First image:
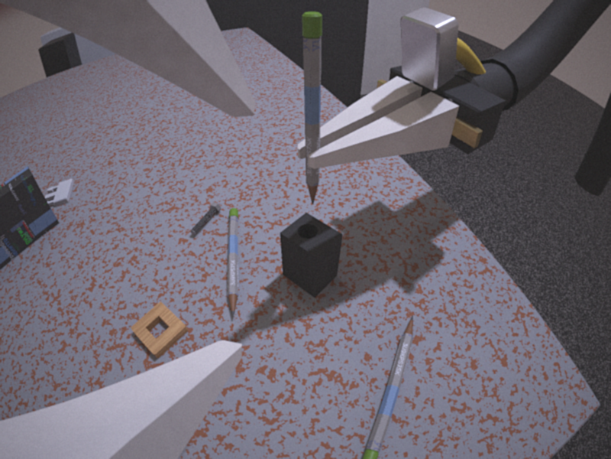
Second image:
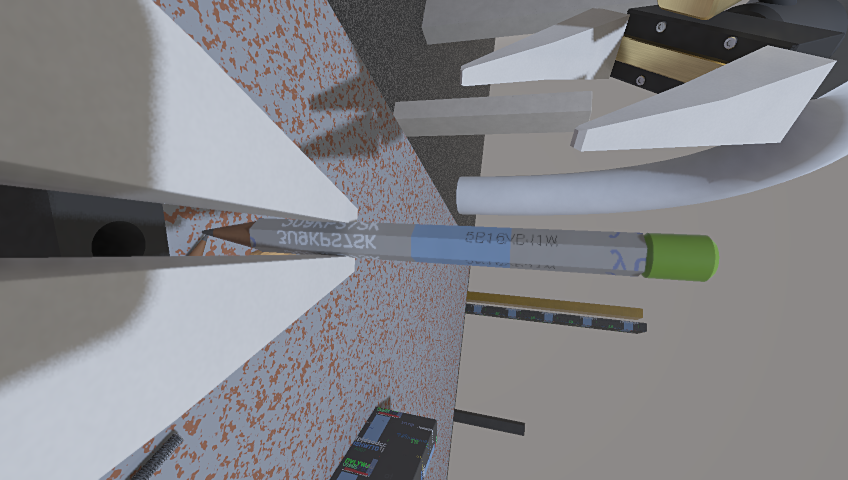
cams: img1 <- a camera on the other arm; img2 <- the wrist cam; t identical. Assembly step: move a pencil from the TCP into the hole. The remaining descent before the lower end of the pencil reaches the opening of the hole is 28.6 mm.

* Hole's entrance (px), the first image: [307, 231]
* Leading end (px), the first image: [312, 204]
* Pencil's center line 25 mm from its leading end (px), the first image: [312, 171]
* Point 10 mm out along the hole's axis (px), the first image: [308, 220]
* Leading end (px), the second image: [203, 232]
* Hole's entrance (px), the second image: [120, 246]
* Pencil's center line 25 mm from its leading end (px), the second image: [287, 236]
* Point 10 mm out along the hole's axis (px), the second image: [146, 248]
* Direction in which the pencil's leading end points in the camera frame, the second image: [-0.96, -0.05, 0.26]
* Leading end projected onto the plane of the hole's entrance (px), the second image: [124, 226]
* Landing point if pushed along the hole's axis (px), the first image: [311, 236]
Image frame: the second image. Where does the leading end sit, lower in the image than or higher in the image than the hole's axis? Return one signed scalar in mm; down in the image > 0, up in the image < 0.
-5
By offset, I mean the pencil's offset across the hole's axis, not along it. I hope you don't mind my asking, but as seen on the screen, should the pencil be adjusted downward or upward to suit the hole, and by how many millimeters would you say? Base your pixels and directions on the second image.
Downward, 5 mm
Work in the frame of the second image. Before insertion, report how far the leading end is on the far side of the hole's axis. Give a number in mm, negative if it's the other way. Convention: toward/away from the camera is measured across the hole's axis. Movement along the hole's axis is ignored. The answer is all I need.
0
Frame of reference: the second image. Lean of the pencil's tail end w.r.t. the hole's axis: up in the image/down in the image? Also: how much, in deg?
1 deg up
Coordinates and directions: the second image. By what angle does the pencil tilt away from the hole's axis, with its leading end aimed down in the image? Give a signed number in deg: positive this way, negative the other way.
1
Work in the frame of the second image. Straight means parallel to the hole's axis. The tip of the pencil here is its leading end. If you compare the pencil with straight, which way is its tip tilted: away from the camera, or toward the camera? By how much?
Toward the camera, 2 degrees
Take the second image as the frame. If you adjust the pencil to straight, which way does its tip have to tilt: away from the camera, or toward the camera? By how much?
Away from the camera, 2 degrees
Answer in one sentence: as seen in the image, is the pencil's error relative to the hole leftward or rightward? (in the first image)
Its error is rightward.
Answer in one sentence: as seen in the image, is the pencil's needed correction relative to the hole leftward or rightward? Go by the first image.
Its needed correction is leftward.
